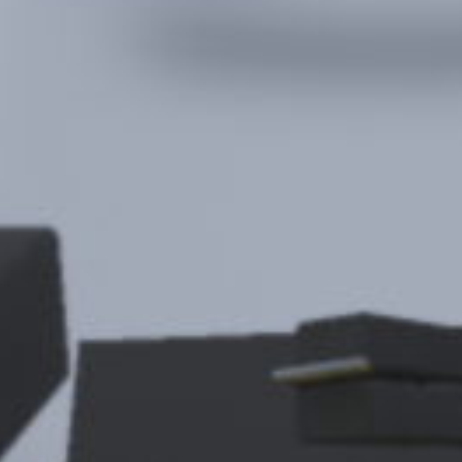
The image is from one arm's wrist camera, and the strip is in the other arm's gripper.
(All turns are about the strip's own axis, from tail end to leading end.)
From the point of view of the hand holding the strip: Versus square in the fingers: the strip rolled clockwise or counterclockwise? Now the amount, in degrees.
7° clockwise
